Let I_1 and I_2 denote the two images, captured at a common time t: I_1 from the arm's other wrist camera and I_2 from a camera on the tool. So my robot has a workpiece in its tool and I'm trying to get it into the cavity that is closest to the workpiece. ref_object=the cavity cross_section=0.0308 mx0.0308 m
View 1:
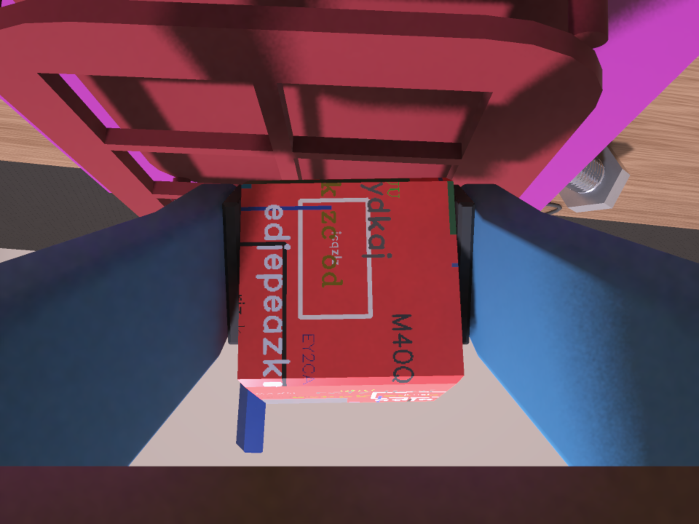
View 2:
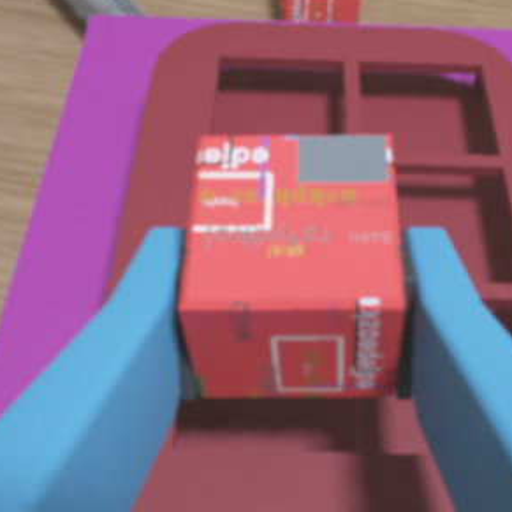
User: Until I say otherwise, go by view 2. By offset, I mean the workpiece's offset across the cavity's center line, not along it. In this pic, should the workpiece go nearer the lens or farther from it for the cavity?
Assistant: Nearer
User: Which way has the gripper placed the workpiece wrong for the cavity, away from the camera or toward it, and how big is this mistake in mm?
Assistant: Away from the camera, 2.1 mm.
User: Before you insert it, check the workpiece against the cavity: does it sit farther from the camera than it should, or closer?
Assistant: Farther
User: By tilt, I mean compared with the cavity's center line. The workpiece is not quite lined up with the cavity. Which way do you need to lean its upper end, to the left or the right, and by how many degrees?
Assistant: To the right, 3°
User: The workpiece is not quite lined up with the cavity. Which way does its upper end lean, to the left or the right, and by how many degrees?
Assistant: To the left, 3°
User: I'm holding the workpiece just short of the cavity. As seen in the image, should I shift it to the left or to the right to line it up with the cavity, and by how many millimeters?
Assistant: To the left, 4.7 mm
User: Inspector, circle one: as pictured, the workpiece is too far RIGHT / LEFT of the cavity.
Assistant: Right
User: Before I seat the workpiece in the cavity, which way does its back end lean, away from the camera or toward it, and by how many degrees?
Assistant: Toward the camera, by 5 degrees.
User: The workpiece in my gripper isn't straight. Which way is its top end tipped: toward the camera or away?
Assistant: Toward the camera.
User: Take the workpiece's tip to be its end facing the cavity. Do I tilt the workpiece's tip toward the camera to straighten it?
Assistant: Yes.
